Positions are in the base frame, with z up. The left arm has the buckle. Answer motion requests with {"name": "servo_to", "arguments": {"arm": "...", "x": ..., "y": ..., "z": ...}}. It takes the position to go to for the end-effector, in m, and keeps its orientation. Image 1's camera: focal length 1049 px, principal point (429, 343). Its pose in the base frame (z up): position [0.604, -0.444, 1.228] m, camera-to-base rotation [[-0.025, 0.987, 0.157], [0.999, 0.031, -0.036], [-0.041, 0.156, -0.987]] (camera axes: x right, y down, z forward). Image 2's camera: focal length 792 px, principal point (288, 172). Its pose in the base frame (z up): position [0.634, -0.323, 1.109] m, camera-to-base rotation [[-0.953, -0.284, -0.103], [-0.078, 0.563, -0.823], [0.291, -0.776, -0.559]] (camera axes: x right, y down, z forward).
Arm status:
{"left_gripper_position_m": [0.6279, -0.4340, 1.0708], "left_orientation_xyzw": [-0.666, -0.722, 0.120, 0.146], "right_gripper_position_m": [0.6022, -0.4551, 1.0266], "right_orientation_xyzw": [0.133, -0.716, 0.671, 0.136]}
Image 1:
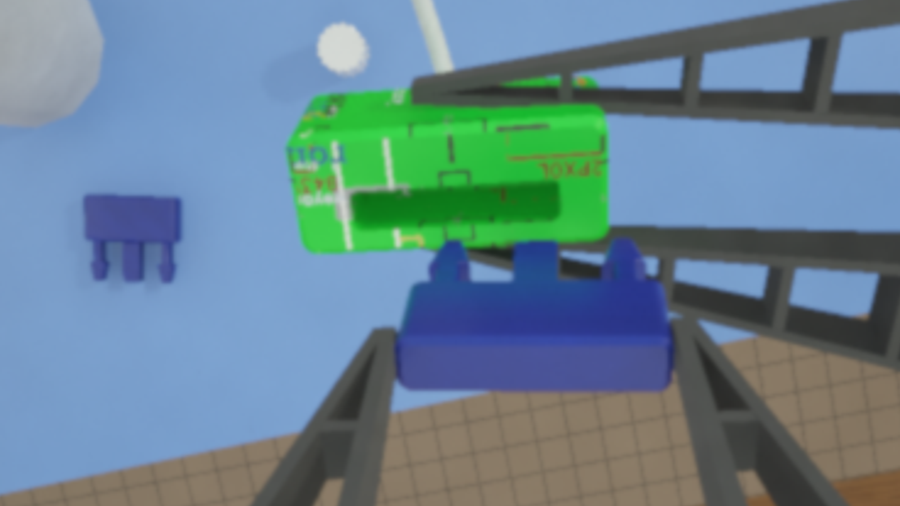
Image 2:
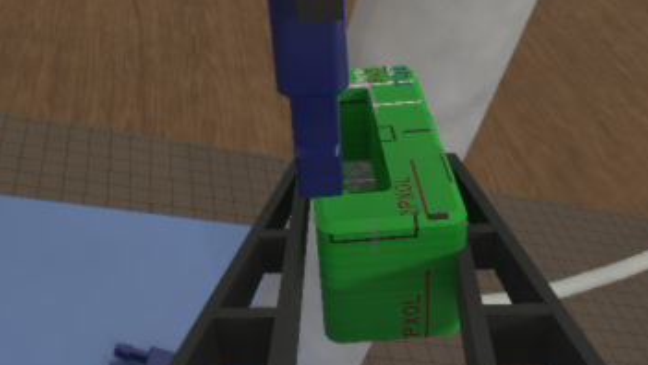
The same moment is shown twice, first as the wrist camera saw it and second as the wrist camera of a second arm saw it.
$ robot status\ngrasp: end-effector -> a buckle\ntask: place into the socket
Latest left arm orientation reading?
[-0.666, -0.722, 0.120, 0.146]
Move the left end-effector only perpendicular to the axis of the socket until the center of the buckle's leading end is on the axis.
{"name": "servo_to", "arguments": {"arm": "left", "x": 0.6222, "y": -0.4490, "z": 1.0726}}
